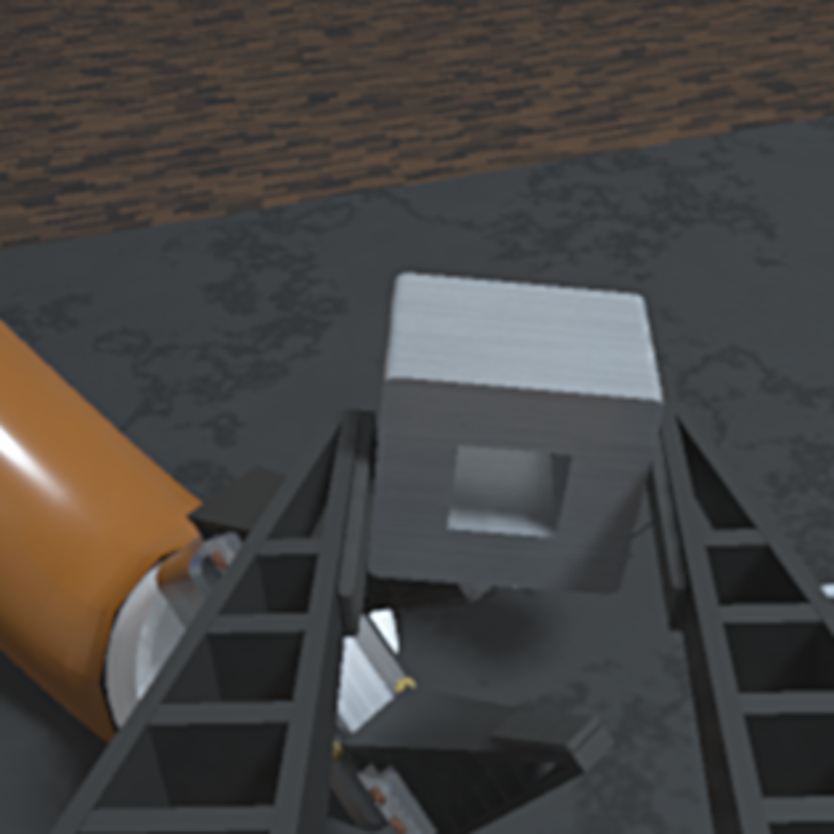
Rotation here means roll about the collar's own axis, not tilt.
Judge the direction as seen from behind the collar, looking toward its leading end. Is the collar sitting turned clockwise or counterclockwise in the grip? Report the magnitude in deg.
Clockwise, 8.0°
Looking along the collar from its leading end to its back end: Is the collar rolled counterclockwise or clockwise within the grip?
Counterclockwise
